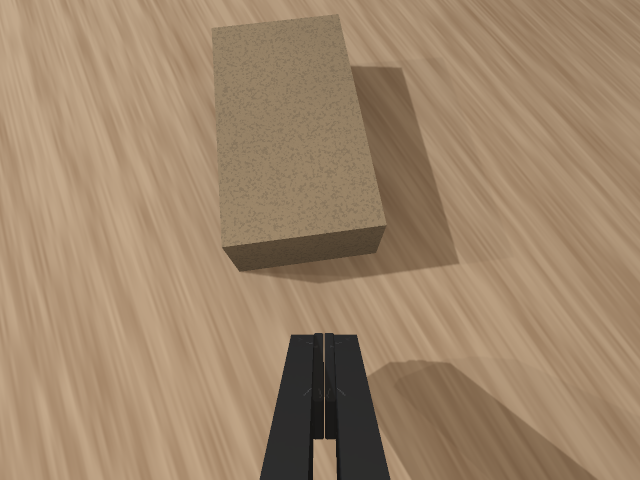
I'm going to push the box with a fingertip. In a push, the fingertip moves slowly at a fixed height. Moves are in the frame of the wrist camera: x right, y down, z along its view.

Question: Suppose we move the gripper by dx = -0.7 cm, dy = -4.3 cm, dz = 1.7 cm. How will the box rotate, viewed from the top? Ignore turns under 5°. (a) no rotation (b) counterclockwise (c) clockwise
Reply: a

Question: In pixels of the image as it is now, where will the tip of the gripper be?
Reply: (301, 198)

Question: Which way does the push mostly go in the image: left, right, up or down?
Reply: up

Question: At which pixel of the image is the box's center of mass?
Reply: (291, 137)

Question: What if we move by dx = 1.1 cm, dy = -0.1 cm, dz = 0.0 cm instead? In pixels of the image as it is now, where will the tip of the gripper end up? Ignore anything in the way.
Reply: (366, 346)

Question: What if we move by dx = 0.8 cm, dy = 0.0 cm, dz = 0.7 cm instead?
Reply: (352, 344)

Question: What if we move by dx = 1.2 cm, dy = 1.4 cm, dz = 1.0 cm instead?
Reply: (363, 389)

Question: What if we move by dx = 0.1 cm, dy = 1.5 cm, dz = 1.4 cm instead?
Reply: (328, 388)

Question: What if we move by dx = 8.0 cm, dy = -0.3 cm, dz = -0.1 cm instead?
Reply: (629, 341)

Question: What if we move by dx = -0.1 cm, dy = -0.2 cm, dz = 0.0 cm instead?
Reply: (318, 344)
